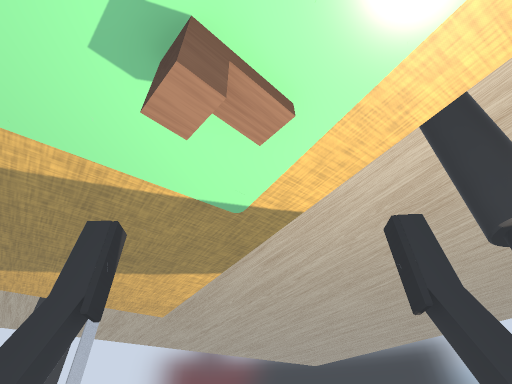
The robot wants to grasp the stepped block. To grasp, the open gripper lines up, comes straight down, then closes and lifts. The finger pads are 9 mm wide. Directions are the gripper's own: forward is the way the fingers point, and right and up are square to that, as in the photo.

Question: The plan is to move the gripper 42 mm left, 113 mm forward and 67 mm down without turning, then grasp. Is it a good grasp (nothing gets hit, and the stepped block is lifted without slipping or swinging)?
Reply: No

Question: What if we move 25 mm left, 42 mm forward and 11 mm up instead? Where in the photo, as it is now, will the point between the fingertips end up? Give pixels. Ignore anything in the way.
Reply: [194, 129]

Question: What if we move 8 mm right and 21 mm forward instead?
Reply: [274, 181]

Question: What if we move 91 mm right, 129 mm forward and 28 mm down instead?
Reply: [377, 95]

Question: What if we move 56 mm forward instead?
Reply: [253, 129]

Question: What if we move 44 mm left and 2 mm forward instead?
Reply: [136, 222]

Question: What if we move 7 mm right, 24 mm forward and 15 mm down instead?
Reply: [269, 198]

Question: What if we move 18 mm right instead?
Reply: [302, 223]

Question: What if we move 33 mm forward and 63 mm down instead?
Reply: [255, 237]
